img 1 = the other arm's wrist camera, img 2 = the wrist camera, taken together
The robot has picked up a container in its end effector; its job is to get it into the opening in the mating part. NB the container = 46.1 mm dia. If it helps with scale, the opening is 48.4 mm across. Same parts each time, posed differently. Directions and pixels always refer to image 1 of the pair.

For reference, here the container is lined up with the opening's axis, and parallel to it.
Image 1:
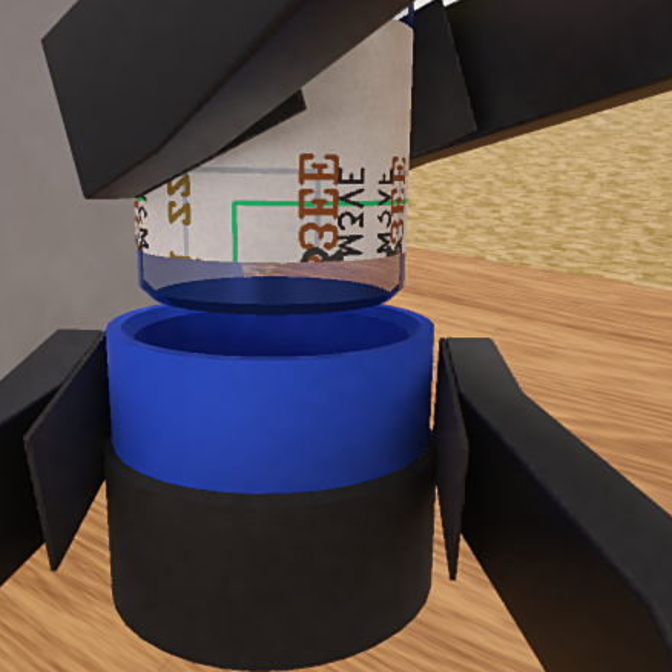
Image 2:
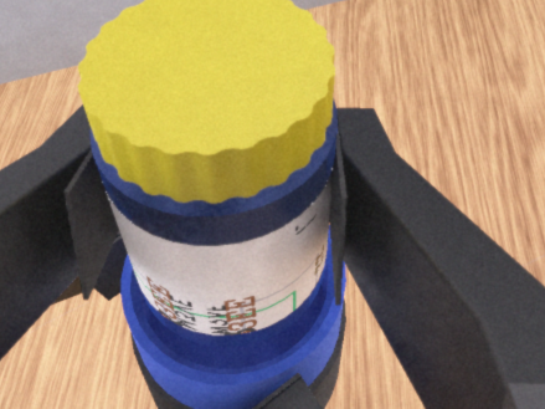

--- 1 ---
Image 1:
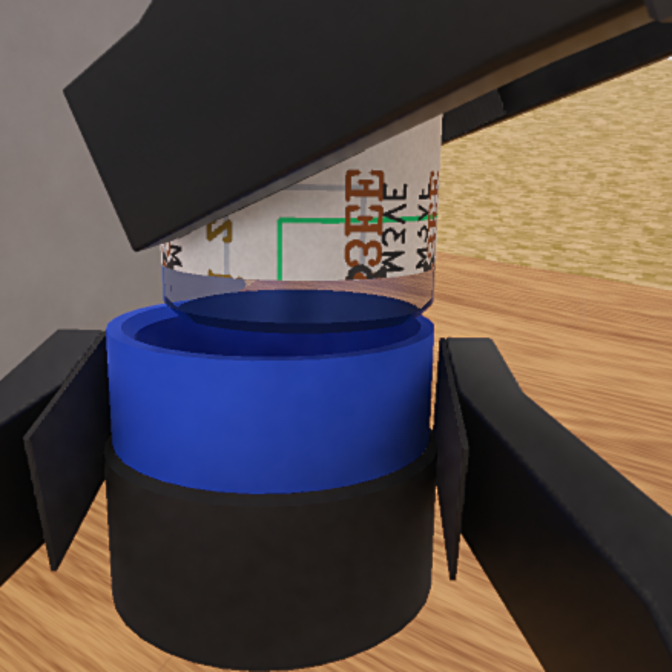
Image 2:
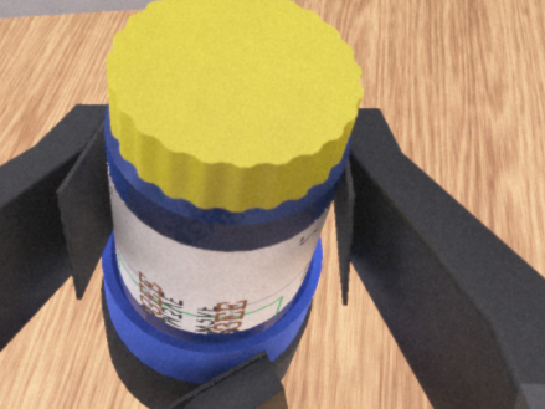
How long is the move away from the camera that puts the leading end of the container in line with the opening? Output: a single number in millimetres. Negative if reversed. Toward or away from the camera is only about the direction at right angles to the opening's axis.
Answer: +3.4
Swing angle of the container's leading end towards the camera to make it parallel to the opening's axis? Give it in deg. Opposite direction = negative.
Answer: 0
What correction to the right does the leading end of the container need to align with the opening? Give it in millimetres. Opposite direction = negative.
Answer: -4.6
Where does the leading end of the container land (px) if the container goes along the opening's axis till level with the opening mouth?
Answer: (299, 325)

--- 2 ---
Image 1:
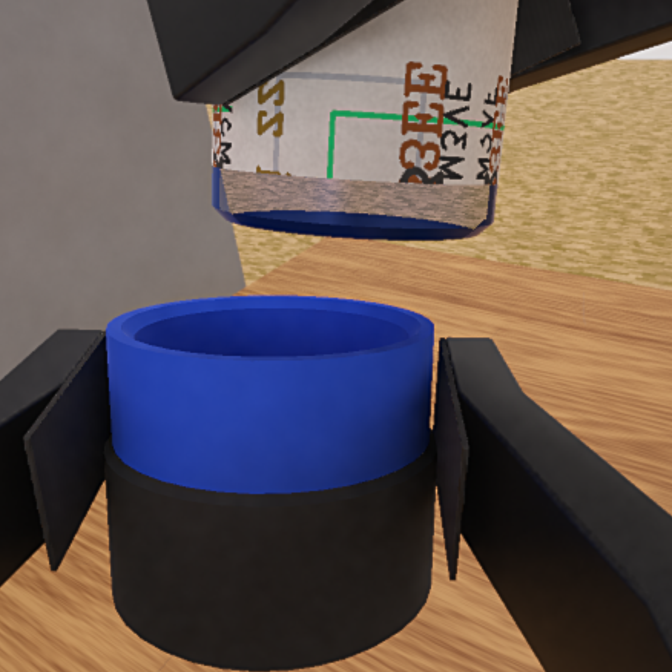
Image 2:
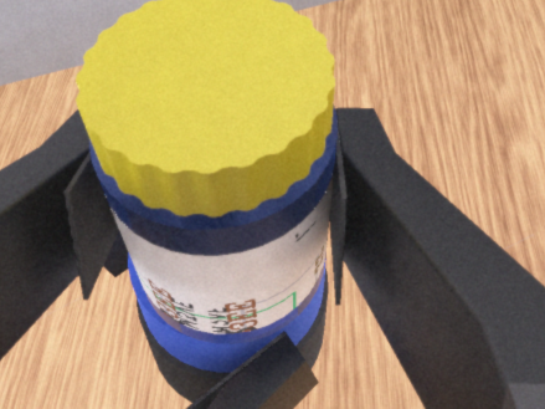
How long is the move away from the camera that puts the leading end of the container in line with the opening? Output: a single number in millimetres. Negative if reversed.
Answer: +5.9
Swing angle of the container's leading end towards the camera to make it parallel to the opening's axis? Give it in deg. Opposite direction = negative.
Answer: +2
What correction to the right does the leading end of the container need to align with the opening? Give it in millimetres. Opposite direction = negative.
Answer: -13.4
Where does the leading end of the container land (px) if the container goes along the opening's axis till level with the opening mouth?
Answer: (350, 328)

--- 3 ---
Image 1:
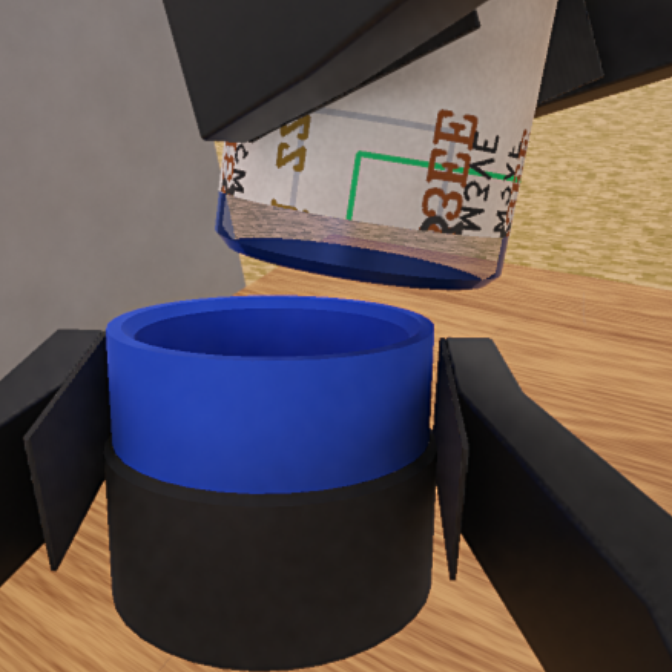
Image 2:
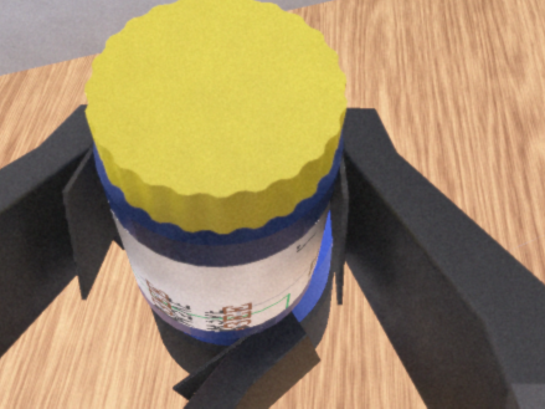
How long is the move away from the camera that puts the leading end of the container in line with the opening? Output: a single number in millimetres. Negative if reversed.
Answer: +10.5
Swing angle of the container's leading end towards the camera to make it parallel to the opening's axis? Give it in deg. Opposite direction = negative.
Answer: +1
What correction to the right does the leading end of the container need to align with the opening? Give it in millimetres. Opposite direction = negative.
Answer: -14.0
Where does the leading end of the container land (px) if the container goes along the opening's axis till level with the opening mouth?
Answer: (355, 334)
